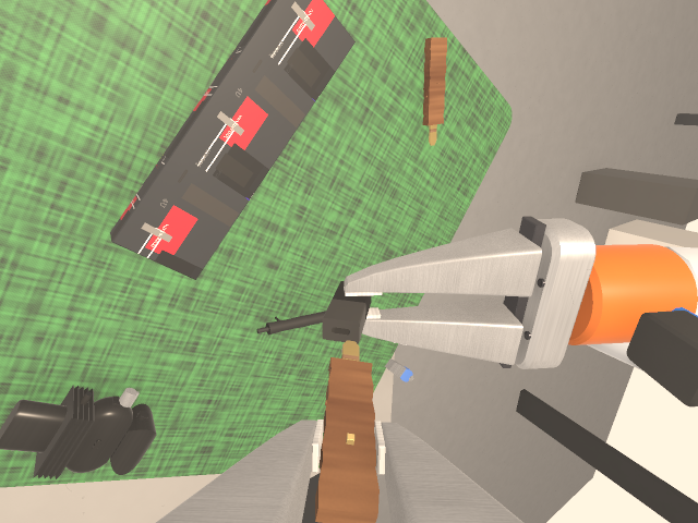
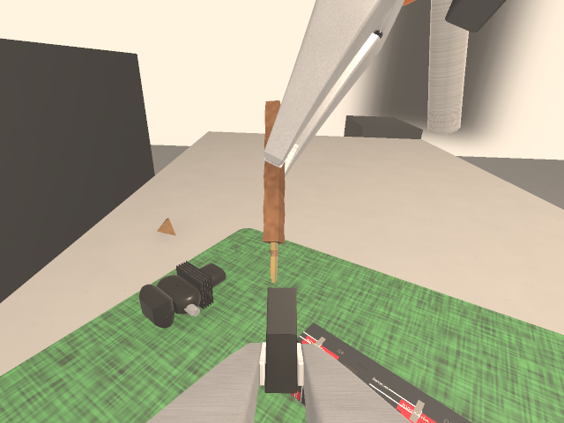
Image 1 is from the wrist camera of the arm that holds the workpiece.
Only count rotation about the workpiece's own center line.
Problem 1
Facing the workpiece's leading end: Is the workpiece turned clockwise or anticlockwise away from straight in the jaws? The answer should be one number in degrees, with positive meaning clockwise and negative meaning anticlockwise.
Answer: -8.5

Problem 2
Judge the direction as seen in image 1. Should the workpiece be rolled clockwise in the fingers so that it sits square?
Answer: No

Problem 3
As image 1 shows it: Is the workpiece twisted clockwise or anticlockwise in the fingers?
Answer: Clockwise

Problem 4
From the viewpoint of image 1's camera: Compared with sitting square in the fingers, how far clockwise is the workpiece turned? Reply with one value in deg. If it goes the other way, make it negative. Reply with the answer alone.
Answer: 8.5
